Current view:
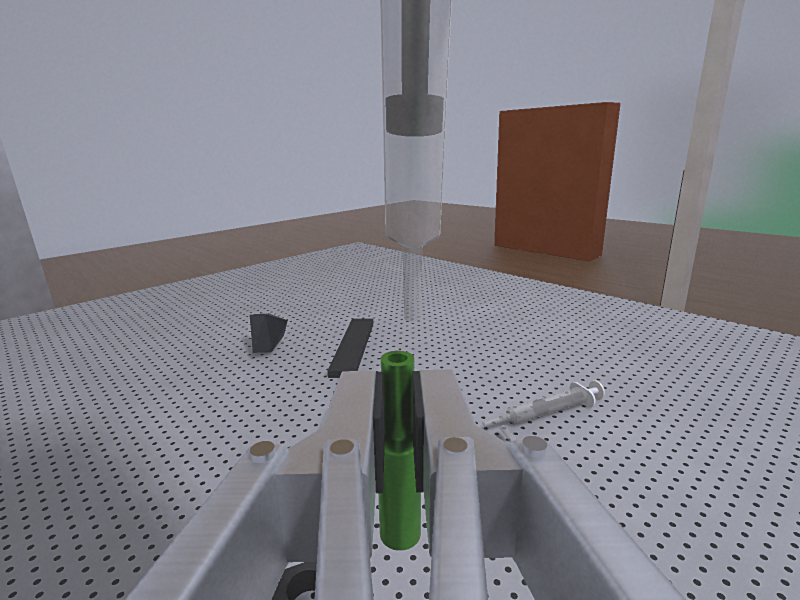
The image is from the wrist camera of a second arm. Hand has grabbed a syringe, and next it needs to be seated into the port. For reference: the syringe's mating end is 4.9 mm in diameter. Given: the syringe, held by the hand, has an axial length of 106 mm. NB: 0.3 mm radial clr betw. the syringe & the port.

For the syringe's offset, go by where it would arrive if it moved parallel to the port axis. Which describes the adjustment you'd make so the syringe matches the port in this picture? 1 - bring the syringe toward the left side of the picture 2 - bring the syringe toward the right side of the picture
1

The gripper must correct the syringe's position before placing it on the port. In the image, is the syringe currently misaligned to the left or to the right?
To the right

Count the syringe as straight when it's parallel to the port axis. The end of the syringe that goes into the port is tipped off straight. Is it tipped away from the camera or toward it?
away

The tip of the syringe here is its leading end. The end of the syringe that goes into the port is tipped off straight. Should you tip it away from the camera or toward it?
toward

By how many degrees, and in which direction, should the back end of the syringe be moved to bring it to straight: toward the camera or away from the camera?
14°, away from the camera
